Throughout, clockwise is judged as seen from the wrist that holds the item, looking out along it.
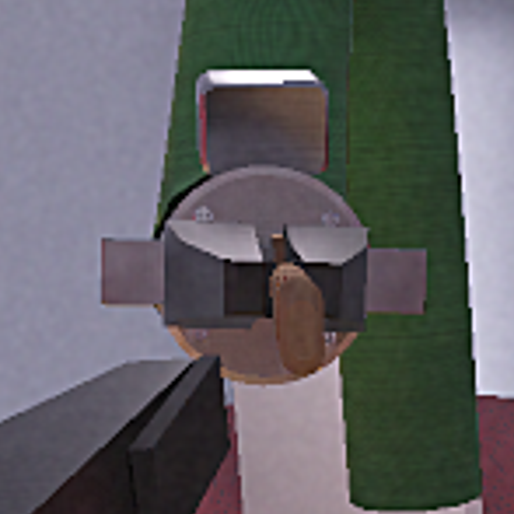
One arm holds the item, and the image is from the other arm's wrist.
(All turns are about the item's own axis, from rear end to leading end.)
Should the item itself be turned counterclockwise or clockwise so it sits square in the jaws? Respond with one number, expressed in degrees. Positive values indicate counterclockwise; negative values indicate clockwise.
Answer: 4
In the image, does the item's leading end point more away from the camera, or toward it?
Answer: toward
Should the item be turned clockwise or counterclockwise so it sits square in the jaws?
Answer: counterclockwise
